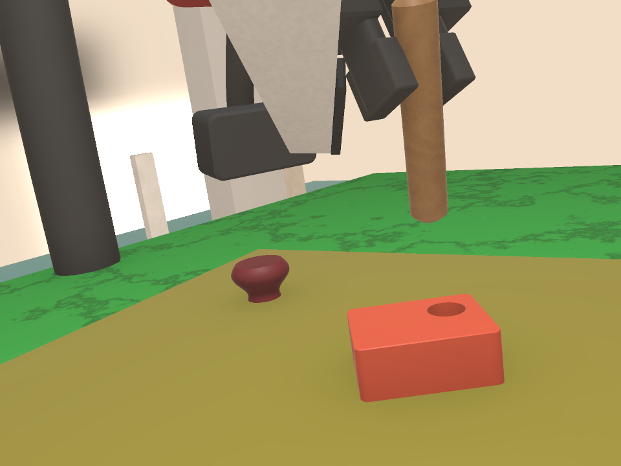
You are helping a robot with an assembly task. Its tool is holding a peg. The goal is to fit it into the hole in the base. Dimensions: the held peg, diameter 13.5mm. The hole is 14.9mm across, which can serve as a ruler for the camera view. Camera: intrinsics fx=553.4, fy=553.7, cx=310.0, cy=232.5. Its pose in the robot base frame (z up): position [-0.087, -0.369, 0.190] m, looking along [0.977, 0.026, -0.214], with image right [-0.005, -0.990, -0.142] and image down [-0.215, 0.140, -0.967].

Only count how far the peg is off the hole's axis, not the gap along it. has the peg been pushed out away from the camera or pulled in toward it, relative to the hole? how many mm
pulled in toward the camera, 9.6 mm
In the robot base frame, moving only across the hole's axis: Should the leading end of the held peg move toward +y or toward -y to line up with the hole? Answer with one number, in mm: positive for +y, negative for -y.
-4.8
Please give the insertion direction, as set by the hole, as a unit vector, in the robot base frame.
[0.00, 0.00, -1.00]
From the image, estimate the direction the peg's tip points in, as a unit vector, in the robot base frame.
[0.31, -0.04, -0.95]
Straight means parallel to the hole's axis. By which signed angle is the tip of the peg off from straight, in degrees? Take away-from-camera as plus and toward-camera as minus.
+18°
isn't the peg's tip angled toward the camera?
no
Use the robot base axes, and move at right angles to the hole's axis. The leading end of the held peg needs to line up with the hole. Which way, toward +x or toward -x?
+x
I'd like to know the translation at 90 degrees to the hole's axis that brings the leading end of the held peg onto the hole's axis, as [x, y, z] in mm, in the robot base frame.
[8.8, -4.8, 0.0]
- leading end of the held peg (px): (429, 216)
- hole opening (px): (446, 309)
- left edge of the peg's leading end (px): (416, 217)
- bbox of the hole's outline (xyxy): [427, 302, 465, 316]
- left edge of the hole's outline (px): (427, 310)
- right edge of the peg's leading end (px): (442, 215)
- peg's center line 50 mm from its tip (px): (419, 80)
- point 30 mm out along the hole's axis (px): (439, 235)
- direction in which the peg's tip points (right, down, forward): [0.17, 0.84, 0.51]
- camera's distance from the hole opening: 22.7 cm
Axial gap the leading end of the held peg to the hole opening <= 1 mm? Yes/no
no
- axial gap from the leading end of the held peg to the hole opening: 40.1 mm
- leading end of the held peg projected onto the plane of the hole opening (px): (439, 319)
